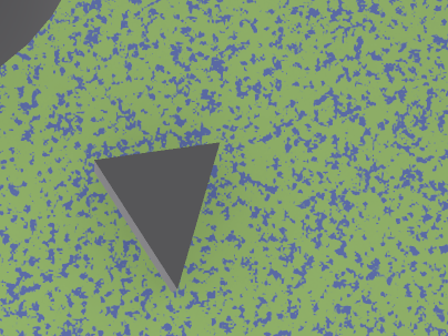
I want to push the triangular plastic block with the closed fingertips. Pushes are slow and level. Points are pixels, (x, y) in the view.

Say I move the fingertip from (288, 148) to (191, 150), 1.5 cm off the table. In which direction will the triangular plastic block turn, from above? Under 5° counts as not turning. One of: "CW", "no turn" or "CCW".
CCW
